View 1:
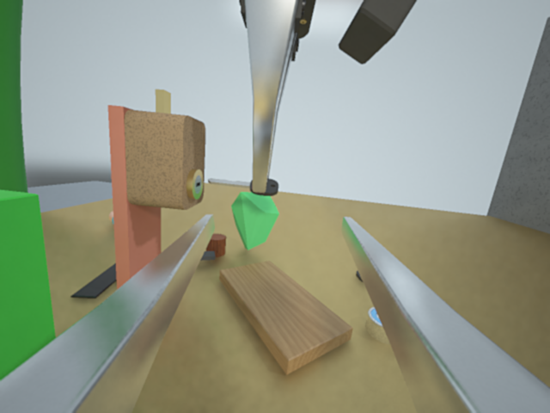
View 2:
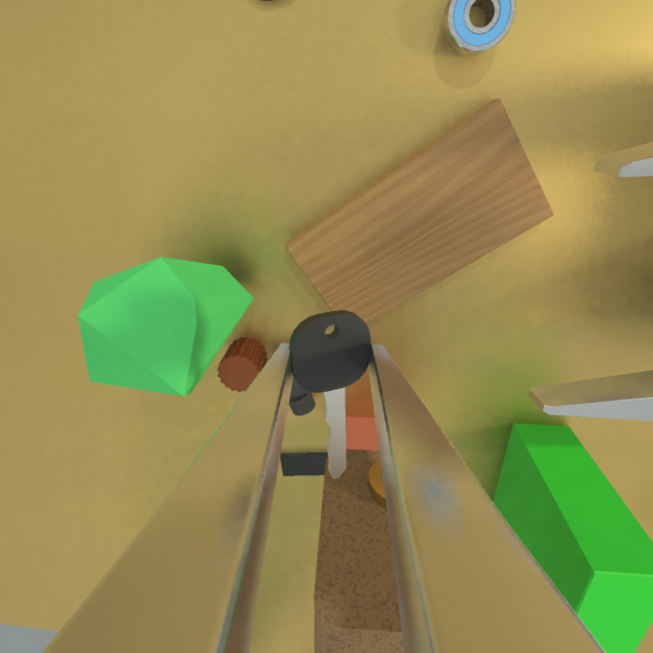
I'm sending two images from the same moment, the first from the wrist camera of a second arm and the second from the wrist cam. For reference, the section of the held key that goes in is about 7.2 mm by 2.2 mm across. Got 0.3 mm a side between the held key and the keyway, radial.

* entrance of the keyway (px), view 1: (198, 184)
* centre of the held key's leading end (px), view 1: (208, 180)
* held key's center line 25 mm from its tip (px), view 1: (239, 183)
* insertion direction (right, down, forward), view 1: [-0.99, -0.10, 0.01]
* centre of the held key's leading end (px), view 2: (335, 476)
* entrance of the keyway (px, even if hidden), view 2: (401, 477)
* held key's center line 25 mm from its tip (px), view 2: (332, 412)
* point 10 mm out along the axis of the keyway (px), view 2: (404, 453)
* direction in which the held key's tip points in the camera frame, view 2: [0.03, 0.91, 0.41]
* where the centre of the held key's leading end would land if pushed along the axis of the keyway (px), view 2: (335, 476)
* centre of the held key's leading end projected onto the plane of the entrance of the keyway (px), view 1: (207, 180)

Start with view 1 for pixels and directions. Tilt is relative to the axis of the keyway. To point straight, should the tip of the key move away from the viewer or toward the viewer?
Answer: away

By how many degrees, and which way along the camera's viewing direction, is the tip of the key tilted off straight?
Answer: 2.6° toward the camera

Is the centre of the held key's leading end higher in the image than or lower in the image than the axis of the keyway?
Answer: higher

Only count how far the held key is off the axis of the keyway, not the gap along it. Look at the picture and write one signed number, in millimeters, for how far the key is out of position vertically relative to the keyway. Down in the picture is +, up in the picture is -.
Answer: -4 mm

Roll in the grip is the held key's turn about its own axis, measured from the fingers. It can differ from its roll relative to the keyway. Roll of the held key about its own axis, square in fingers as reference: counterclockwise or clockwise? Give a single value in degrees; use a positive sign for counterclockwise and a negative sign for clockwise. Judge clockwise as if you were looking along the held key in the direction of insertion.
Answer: 21.2

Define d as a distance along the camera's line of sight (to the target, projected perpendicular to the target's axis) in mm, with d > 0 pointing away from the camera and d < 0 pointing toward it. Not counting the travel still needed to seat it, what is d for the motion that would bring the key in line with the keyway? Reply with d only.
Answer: -21

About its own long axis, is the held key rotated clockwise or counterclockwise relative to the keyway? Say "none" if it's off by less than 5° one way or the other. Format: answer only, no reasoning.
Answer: counterclockwise
